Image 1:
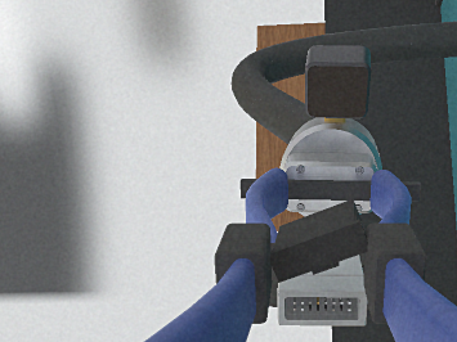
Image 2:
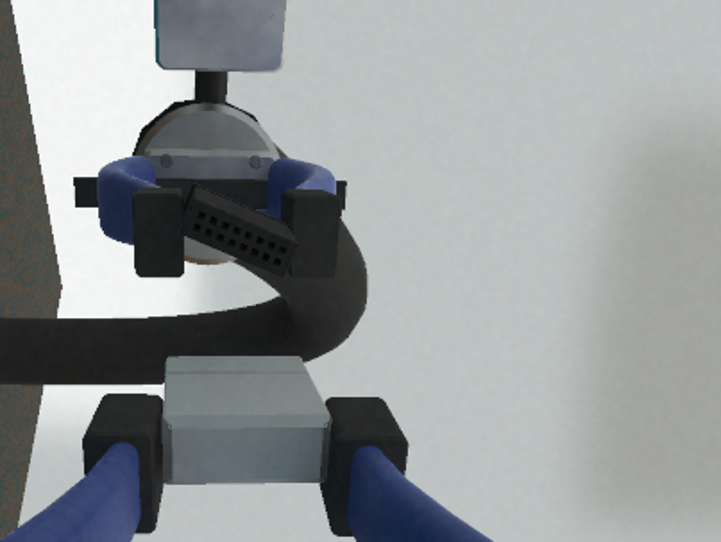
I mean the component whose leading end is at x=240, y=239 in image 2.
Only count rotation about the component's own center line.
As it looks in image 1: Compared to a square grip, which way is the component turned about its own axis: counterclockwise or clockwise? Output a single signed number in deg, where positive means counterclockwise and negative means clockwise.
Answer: 22
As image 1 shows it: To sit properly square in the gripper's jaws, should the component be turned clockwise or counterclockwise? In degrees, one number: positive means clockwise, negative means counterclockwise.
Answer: 22
